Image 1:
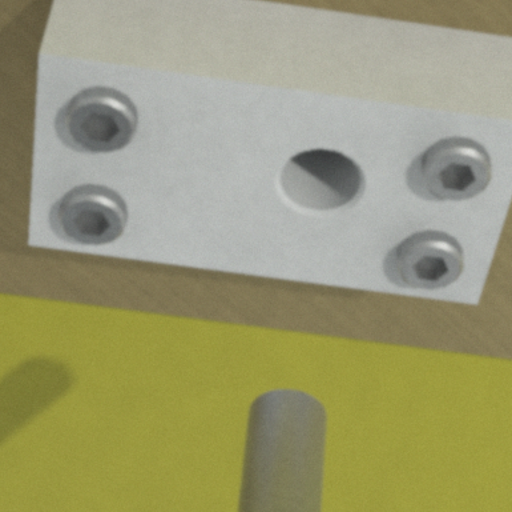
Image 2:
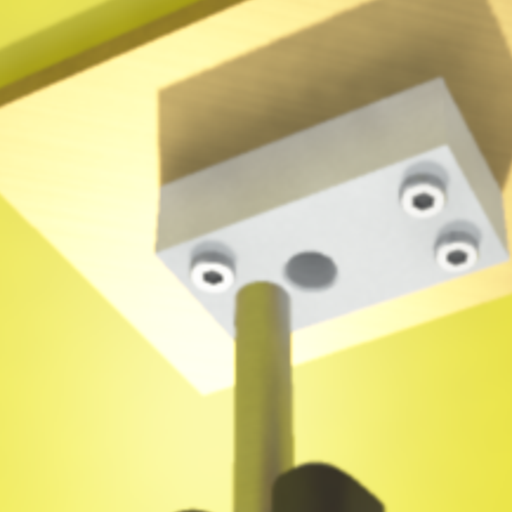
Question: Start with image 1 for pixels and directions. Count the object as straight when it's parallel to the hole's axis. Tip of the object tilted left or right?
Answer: Right
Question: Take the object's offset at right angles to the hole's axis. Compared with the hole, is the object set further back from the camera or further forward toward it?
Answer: Further back
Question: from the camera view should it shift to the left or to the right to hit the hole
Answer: to the right
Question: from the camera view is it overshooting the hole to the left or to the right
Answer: to the left
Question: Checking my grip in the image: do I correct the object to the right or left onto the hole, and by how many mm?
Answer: Right, 1.9 mm
